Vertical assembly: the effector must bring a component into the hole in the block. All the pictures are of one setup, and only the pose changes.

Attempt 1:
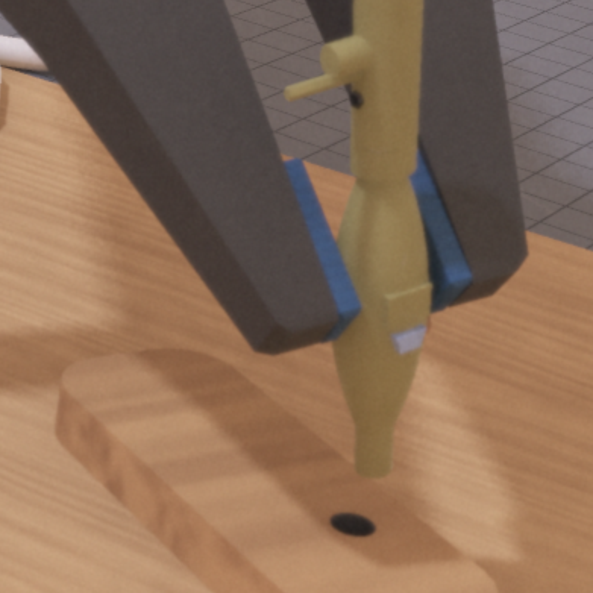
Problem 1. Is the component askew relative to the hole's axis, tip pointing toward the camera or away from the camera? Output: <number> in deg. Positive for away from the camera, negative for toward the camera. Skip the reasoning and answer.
7
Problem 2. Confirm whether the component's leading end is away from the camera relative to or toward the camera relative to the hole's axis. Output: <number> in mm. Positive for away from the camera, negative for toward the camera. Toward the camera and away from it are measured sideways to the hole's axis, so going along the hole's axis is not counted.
-1
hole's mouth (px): x=352, y=524
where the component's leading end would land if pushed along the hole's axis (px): x=358, y=530
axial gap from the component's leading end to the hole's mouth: 7 mm

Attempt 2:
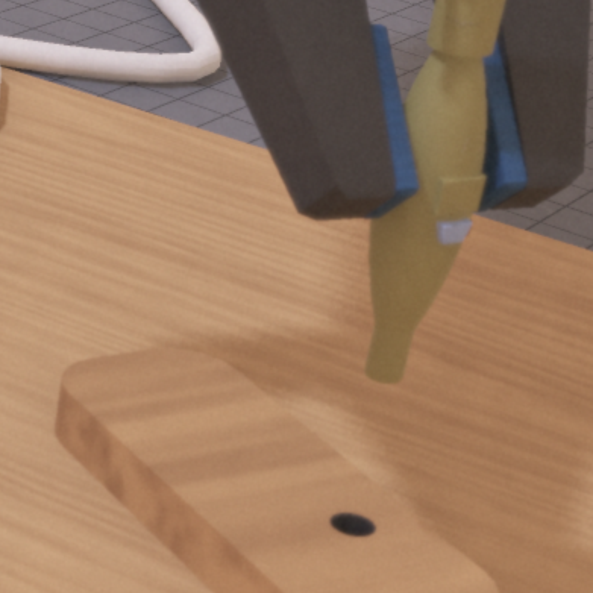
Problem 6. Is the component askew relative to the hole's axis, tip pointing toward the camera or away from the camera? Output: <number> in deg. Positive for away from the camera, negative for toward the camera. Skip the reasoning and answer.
0
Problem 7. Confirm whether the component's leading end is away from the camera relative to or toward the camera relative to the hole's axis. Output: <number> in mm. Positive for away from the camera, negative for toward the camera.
-1
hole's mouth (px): x=352, y=524
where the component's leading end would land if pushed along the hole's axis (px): x=347, y=528
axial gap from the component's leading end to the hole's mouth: 18 mm

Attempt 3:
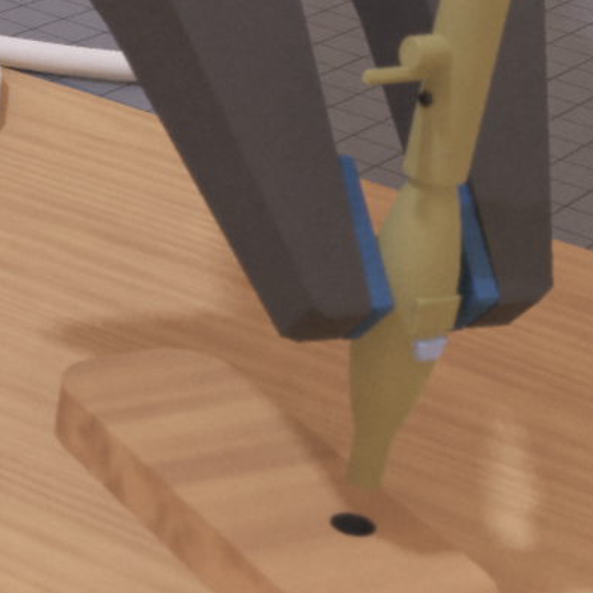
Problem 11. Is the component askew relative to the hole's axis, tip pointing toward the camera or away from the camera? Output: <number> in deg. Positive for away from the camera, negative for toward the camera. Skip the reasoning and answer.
0
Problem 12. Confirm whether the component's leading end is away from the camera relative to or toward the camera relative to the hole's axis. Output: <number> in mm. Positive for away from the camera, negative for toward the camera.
0
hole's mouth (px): x=352, y=524
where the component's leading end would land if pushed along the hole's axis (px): x=352, y=524
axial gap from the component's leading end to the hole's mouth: 5 mm

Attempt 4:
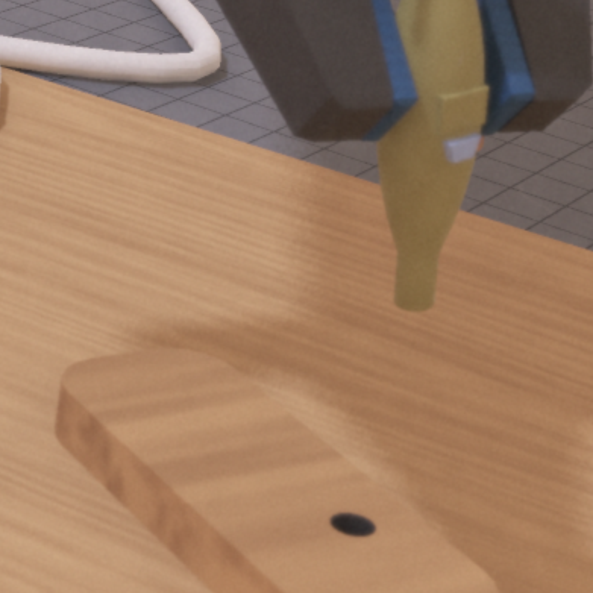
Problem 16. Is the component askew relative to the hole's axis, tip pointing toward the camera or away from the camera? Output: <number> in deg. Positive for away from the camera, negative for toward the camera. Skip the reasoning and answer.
4
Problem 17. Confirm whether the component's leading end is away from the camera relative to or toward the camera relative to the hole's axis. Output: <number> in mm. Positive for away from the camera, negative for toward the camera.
-3
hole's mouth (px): x=352, y=524
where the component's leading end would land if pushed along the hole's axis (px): x=357, y=542
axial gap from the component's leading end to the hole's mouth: 27 mm

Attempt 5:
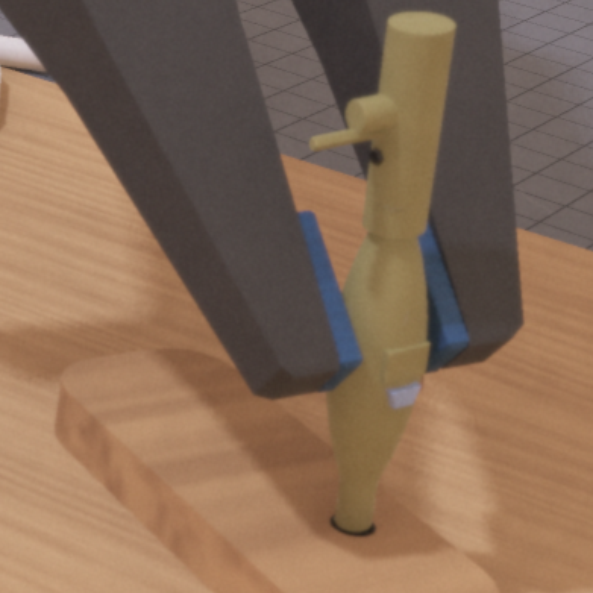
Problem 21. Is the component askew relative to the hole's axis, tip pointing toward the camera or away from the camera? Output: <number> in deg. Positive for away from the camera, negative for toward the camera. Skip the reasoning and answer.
3
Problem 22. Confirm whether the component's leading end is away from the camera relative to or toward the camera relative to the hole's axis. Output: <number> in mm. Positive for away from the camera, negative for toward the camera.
0
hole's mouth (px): x=352, y=524
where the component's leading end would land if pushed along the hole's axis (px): x=352, y=524
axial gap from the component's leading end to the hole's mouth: 0 mm

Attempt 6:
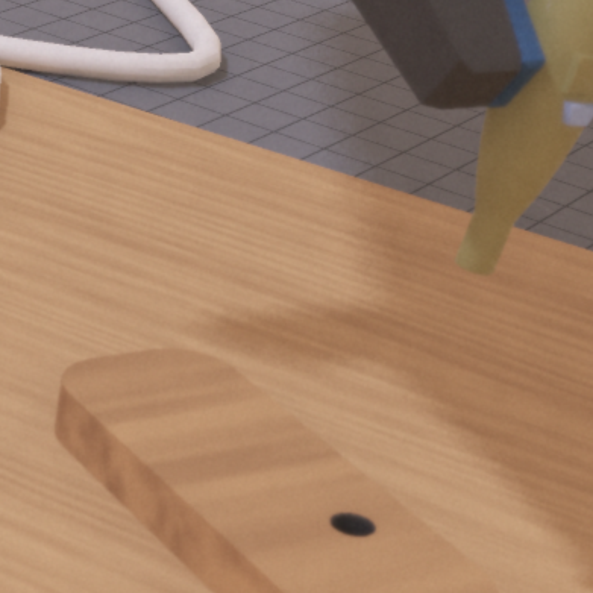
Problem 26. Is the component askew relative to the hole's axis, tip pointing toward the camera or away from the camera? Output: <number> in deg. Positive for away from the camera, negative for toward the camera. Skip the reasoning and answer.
-5
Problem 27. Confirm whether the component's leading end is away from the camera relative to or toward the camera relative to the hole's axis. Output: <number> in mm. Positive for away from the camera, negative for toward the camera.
0
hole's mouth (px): x=352, y=524
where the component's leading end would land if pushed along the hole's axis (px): x=406, y=537
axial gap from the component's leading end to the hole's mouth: 30 mm

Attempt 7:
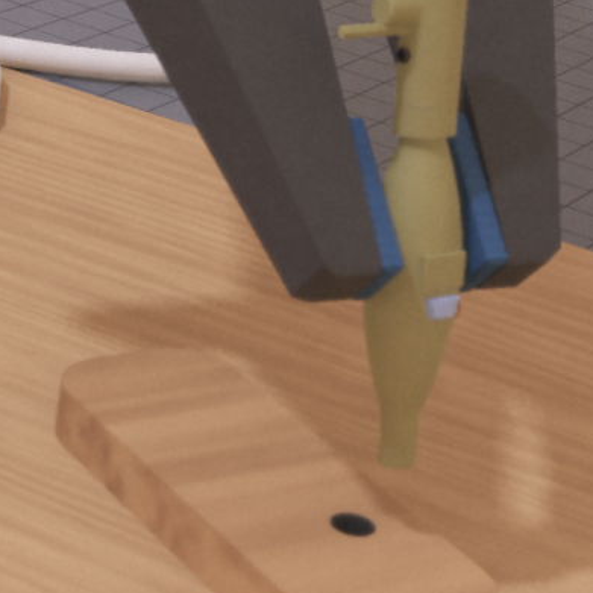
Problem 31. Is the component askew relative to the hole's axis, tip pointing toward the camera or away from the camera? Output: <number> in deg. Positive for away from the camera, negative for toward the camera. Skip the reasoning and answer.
-9
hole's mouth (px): x=352, y=524
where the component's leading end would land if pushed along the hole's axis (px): x=381, y=526
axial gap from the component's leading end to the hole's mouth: 8 mm

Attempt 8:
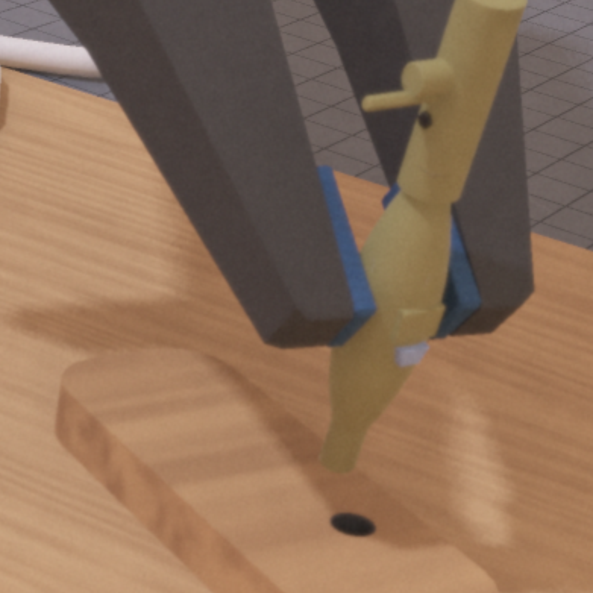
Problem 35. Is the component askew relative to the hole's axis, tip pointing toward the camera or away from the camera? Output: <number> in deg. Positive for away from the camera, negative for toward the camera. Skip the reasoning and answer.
8
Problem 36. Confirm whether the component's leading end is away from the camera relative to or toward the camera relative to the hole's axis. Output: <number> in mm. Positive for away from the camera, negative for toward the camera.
3
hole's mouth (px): x=352, y=524
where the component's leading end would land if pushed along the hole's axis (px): x=327, y=502
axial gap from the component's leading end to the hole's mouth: 5 mm
